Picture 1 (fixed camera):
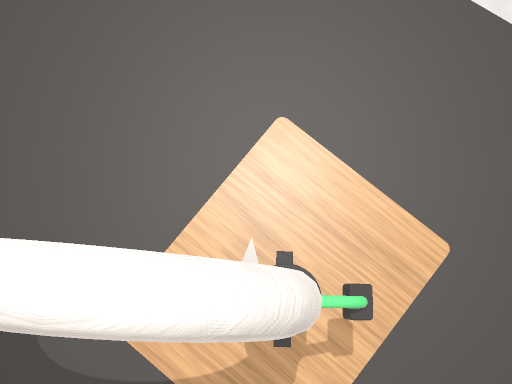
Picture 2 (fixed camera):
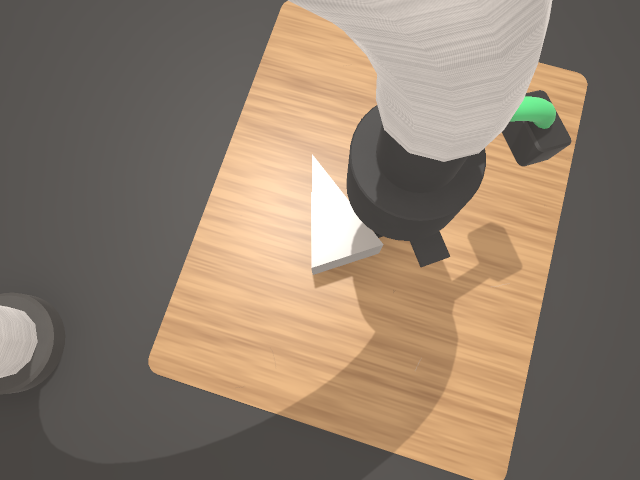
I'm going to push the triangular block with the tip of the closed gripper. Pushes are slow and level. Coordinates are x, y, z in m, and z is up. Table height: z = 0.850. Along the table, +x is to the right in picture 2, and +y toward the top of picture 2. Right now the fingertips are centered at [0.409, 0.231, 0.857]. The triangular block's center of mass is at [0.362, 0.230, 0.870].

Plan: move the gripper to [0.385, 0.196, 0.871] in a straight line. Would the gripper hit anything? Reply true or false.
true
